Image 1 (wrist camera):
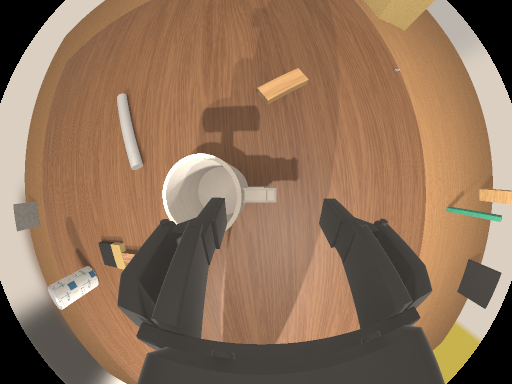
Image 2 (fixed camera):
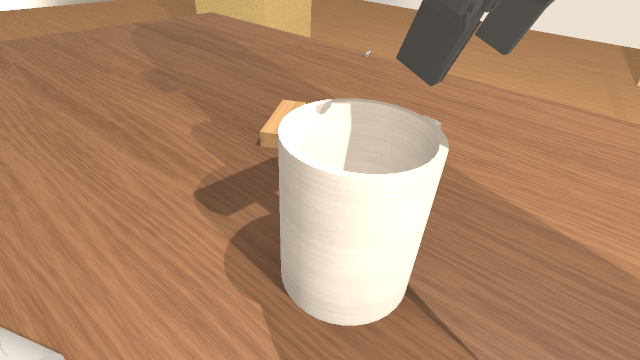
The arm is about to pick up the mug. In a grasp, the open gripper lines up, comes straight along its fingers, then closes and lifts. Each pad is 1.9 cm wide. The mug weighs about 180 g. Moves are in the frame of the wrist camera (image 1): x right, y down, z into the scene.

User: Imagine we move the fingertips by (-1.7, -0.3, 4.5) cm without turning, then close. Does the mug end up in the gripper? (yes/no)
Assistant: yes

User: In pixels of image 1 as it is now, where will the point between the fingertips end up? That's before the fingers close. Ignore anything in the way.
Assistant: (250, 202)

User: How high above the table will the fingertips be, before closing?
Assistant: 6.2 cm
